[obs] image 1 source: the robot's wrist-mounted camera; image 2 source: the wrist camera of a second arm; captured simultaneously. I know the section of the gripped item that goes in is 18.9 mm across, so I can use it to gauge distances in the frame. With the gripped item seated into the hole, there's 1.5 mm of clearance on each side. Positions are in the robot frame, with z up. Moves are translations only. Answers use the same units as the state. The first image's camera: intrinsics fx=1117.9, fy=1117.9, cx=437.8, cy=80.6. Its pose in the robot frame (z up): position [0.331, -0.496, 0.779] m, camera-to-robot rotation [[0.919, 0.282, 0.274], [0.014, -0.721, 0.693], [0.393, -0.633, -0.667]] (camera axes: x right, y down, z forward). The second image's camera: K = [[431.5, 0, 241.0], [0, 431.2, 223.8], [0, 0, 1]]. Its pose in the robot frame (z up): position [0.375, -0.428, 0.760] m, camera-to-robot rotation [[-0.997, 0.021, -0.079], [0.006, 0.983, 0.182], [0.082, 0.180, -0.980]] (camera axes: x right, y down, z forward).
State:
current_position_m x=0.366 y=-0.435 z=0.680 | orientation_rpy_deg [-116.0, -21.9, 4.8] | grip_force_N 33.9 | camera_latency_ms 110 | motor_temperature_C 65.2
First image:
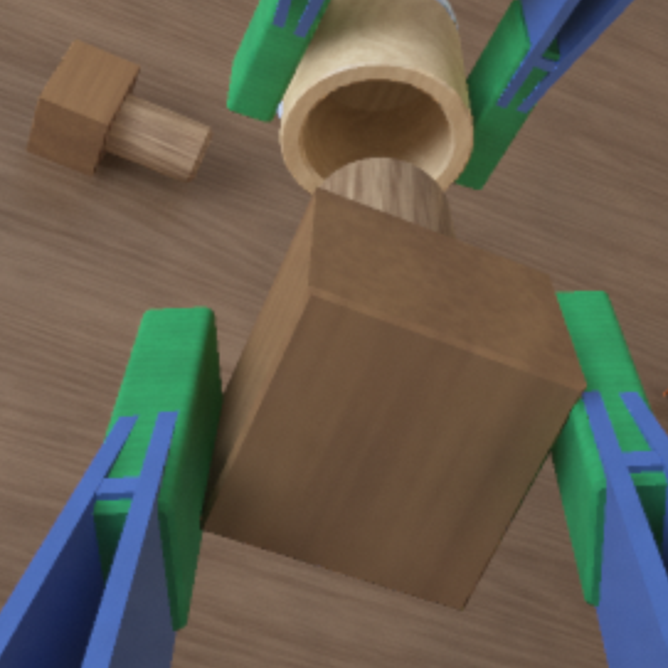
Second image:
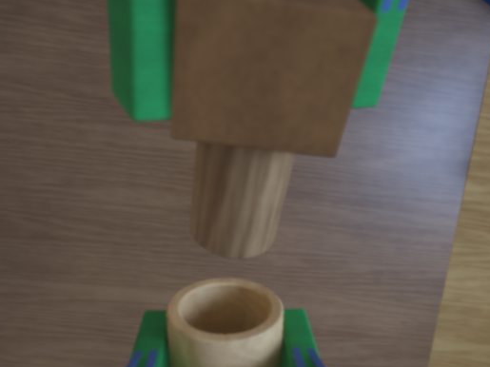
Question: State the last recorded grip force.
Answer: 33.9 N
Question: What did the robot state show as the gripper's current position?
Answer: x=0.366 y=-0.435 z=0.680
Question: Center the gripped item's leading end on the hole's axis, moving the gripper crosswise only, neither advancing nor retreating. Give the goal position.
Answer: x=0.367 y=-0.436 z=0.677
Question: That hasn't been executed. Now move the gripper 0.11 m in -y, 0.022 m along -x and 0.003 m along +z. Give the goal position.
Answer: x=0.344 y=-0.545 z=0.683
